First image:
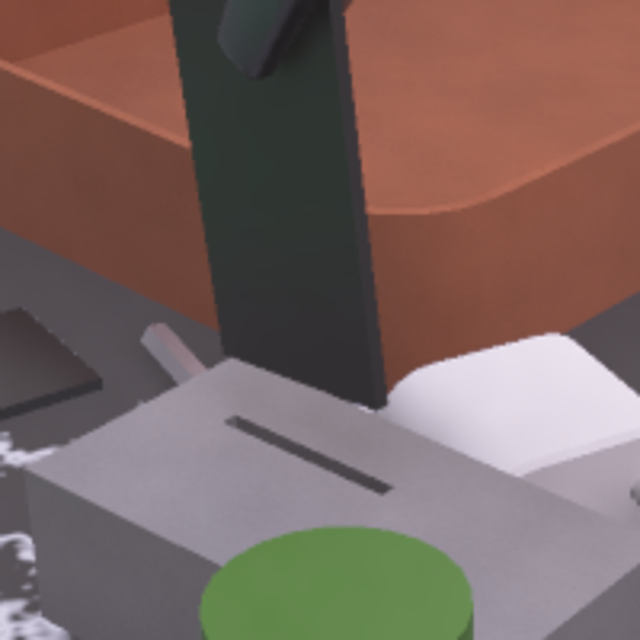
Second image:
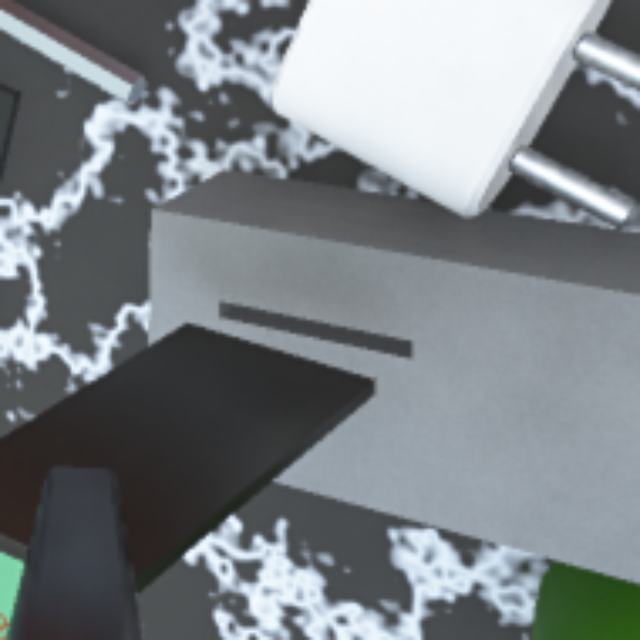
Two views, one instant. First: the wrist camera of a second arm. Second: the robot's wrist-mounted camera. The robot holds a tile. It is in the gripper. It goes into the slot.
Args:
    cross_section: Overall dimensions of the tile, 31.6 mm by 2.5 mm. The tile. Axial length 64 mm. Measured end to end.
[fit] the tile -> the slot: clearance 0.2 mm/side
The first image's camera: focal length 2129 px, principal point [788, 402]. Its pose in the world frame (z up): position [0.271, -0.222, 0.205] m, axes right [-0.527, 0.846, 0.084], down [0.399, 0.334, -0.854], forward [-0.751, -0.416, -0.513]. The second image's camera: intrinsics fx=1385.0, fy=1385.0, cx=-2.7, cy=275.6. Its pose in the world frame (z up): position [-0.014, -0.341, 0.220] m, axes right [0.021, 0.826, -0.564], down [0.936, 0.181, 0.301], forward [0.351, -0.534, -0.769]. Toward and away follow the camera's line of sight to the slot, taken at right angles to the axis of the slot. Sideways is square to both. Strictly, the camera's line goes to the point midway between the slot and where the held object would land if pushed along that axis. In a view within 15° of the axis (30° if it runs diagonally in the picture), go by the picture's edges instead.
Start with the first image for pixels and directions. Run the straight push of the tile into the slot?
Not yet. Tilt the tile's tail end 5 degrees right and 2 degrees towards the camera, pivoting on its tip. Turn it 2 degrees counterclockwise, as seen from its tail end. Then slide it straight in.
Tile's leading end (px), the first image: [304, 380]
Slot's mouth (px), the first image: [307, 454]
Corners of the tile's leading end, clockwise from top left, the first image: [223, 355], [235, 349], [388, 406], [376, 413]
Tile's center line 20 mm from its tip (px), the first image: [287, 258]
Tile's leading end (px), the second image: [277, 356]
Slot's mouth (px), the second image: [311, 328]
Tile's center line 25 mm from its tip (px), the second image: [188, 420]
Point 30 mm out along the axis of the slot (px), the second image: [228, 399]
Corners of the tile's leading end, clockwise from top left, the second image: [187, 321], [377, 379], [375, 394], [187, 335]
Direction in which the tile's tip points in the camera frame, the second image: [0.63, -0.31, 0.71]
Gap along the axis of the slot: 13 mm
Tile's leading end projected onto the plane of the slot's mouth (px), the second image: [311, 328]
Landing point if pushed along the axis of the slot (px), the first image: [306, 453]
